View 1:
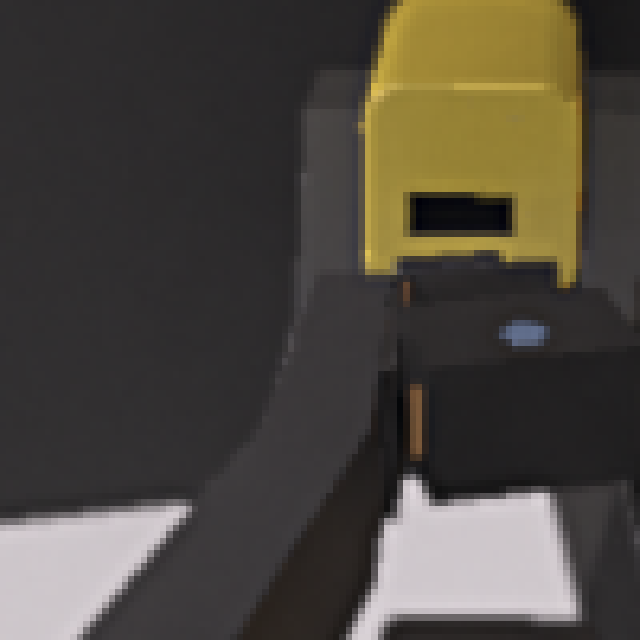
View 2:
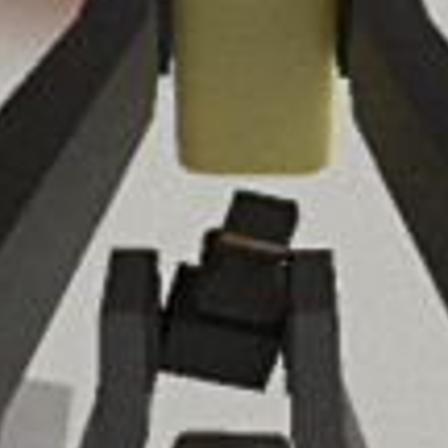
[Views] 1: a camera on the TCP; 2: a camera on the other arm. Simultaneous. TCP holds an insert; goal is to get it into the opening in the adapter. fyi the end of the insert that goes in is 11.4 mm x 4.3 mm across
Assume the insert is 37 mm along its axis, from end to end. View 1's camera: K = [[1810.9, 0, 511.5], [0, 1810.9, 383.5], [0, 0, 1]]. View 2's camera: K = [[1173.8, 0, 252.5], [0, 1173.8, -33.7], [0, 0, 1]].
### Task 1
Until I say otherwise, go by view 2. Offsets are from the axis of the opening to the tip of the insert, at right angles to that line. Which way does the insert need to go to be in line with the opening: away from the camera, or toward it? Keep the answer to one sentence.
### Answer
It needs to go away from the camera.
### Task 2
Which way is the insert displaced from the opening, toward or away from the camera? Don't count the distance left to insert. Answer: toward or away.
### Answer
toward
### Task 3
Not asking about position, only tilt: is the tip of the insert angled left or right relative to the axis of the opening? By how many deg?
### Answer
right, 15°
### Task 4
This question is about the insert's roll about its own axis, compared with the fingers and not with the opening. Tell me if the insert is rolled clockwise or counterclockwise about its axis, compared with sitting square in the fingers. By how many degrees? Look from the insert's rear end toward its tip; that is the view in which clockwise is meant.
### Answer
0°
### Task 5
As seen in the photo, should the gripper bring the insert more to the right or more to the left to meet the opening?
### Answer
It should bring it more to the left.
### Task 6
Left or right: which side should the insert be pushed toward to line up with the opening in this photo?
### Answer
left
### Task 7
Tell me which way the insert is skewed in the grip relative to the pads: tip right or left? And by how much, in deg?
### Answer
right, 15°
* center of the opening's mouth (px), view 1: (460, 215)
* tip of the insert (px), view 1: (445, 271)
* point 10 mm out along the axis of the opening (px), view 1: (456, 248)
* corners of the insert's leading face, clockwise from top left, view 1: (395, 257), (494, 249), (494, 284), (396, 293)
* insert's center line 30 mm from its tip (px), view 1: (517, 391)
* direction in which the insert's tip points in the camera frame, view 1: [-0.26, -0.43, 0.87]
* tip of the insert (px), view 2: (268, 202)
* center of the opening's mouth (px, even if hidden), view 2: (261, 135)
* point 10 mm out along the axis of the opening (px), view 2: (261, 183)
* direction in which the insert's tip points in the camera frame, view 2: [0.27, -0.83, -0.49]
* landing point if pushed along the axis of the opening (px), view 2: (268, 141)
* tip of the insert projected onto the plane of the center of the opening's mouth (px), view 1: (450, 227)
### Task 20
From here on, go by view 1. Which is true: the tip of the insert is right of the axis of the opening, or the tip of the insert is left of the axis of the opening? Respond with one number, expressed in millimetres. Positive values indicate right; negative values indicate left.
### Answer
-1.0
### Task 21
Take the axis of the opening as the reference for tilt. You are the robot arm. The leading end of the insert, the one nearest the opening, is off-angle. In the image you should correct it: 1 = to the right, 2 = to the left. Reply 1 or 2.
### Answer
1
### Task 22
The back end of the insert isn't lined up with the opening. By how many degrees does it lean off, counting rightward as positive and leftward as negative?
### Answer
+15°
